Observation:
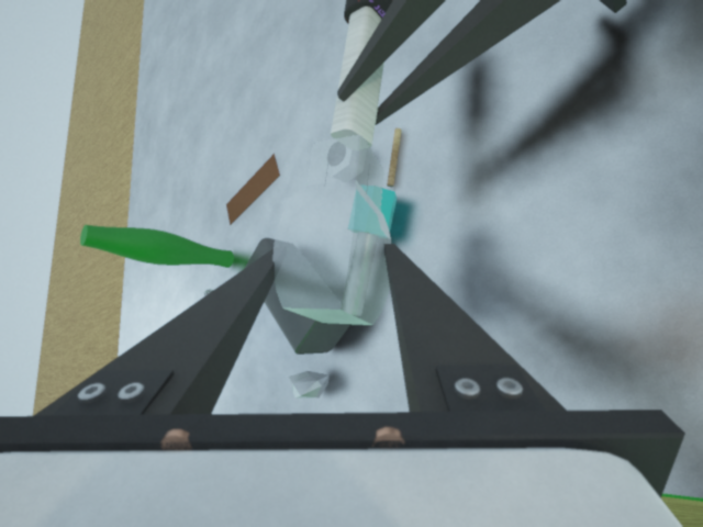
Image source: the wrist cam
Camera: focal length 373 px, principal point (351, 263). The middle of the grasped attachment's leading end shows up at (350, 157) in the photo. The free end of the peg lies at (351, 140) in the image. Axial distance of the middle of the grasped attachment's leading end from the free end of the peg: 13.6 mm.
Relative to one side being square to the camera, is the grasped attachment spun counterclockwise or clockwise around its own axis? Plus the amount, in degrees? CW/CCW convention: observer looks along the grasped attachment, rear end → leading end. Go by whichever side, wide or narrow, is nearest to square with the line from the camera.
counterclockwise, 28°
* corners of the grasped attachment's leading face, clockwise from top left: (312, 142), (361, 133), (385, 171), (340, 177)
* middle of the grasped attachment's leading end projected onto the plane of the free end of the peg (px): (354, 132)

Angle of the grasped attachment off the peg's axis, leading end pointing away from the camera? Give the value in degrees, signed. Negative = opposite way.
9
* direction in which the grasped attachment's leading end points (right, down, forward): [0.11, -0.95, 0.29]

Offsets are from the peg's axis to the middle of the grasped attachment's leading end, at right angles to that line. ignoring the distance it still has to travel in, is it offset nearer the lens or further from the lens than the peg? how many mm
nearer the lens, 9.0 mm
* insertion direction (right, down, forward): [0.15, -0.98, 0.13]

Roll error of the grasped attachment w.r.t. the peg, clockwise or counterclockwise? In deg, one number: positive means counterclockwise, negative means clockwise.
-16

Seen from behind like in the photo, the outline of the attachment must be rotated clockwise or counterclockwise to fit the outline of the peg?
counterclockwise

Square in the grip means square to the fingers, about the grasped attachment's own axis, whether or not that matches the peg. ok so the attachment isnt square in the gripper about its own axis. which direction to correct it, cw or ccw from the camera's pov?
cw

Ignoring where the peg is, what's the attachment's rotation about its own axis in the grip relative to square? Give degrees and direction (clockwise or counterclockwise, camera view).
22° counterclockwise

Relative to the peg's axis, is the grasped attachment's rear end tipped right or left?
right

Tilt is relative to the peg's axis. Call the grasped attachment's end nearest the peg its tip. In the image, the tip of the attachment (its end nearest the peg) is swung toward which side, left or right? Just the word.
left
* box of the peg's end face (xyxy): [327, 127, 375, 151]
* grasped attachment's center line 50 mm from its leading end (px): (338, 251)
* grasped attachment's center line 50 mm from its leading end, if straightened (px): (335, 254)
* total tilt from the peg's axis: 9°
